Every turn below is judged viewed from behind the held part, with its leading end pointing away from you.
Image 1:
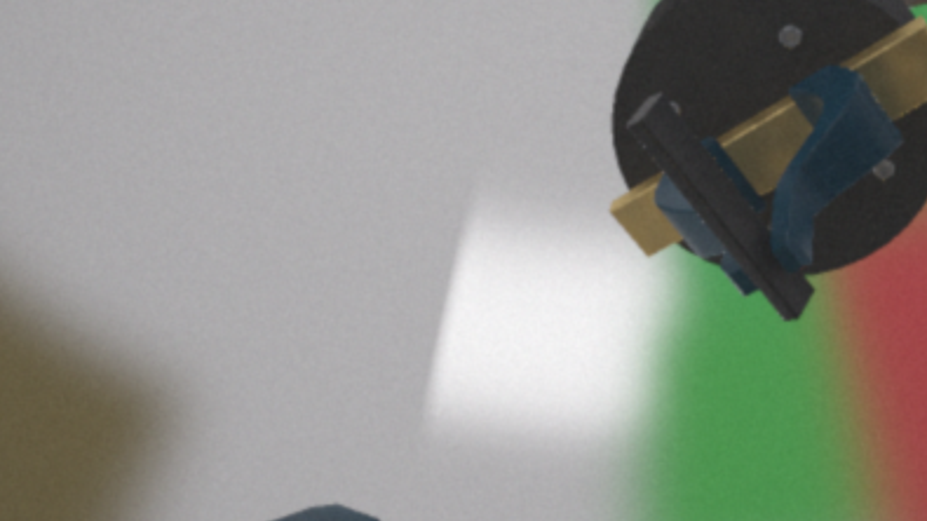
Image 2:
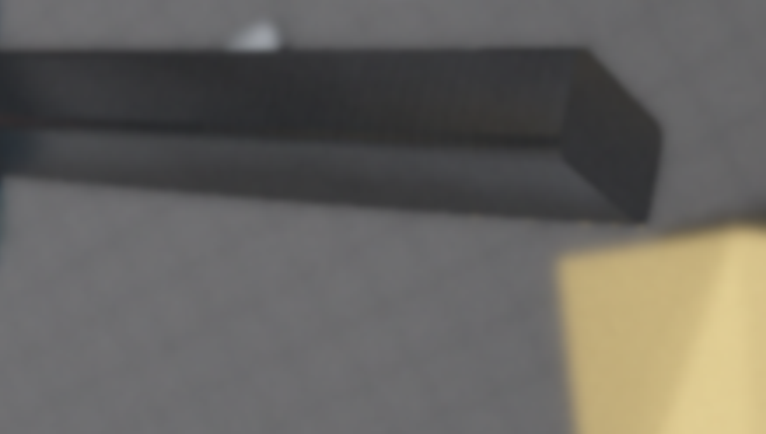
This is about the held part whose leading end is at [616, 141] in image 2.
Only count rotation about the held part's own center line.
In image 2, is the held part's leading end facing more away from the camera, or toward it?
toward
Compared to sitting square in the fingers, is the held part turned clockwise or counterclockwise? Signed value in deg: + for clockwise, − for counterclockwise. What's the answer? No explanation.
-27
